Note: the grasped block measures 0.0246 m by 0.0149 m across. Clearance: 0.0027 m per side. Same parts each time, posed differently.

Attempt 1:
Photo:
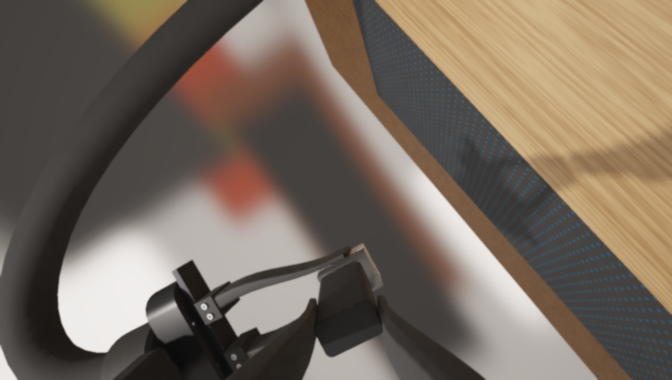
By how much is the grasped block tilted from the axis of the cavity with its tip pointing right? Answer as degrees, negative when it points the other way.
-2
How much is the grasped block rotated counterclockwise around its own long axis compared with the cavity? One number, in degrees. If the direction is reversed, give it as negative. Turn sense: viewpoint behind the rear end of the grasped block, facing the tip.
-2
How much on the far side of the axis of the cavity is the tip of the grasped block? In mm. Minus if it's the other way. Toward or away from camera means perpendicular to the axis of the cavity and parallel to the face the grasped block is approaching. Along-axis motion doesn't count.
-5.9
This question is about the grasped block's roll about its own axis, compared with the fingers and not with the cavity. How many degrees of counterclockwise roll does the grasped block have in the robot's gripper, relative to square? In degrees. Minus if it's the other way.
24
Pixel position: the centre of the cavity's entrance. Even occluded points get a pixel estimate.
[349, 281]

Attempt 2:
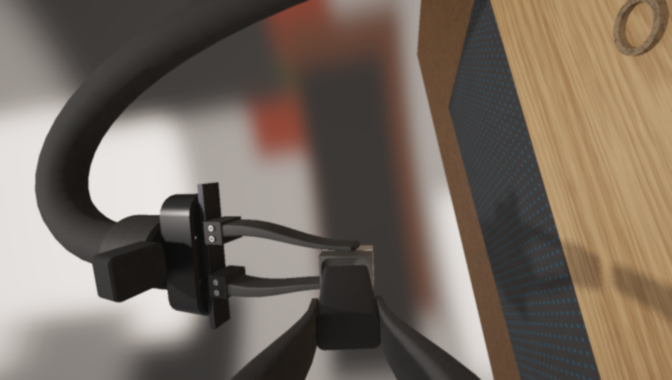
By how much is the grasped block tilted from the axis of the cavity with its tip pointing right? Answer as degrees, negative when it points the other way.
-7
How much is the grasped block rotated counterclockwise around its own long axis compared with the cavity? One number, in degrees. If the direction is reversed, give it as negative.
0
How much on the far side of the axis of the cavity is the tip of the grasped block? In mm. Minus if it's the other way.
-6.1
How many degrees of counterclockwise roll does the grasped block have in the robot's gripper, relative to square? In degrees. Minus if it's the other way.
0
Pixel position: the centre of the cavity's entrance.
[345, 274]

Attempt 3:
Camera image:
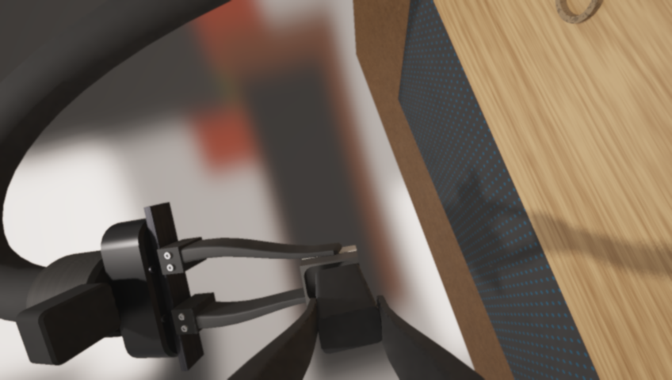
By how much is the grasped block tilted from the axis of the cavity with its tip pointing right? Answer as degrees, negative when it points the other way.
-4
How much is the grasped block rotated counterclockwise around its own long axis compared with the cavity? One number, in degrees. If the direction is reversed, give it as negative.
1
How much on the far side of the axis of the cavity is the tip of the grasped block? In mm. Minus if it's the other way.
-1.9
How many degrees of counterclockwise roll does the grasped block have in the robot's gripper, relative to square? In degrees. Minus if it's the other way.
8
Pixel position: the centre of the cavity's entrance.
[332, 281]

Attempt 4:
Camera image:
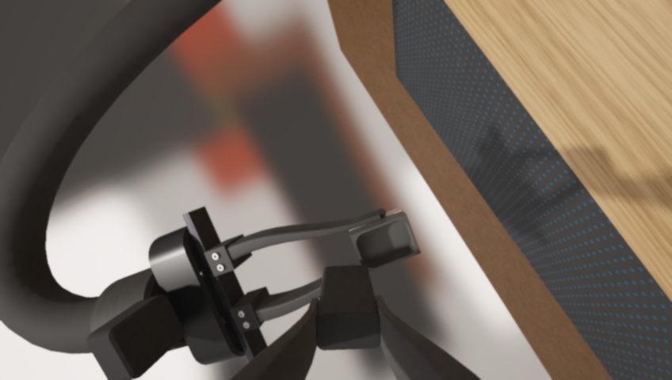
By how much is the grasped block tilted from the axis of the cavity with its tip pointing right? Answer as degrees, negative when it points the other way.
0
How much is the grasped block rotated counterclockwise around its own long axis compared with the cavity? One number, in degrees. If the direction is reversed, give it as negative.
-19
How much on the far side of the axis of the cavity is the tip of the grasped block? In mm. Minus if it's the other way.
13.6
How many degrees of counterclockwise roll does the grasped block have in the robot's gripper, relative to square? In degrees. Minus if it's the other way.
0
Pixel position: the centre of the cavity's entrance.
[385, 244]
